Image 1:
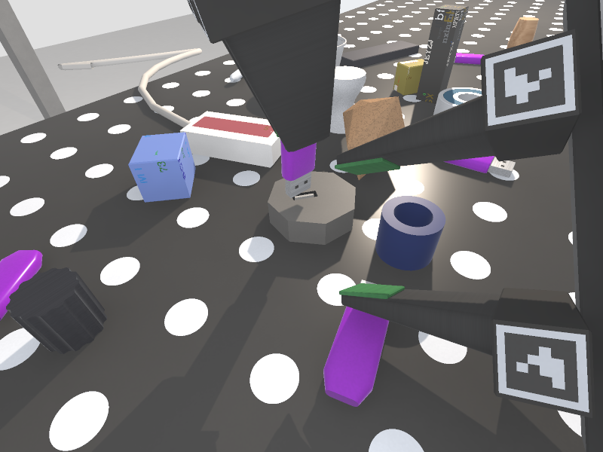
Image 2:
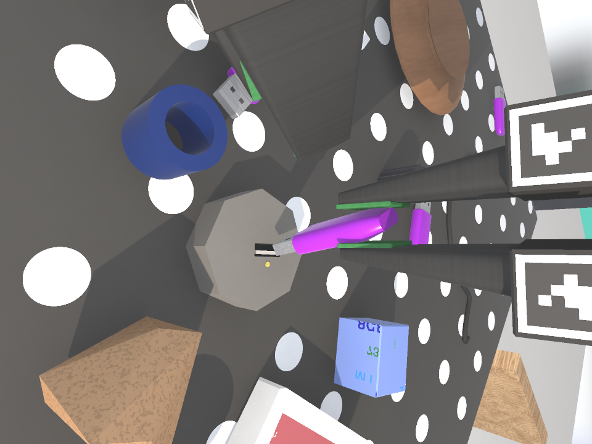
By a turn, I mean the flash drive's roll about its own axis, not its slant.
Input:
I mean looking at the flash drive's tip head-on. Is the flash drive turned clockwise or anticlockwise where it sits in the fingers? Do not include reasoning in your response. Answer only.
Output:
clockwise
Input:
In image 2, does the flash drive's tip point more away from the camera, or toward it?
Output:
away
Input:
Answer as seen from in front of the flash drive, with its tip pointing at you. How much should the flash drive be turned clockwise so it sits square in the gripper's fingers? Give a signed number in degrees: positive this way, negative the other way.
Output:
-19
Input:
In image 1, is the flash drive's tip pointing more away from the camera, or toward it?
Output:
away
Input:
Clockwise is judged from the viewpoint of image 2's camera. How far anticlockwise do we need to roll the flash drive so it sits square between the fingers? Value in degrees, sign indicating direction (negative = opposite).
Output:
-19
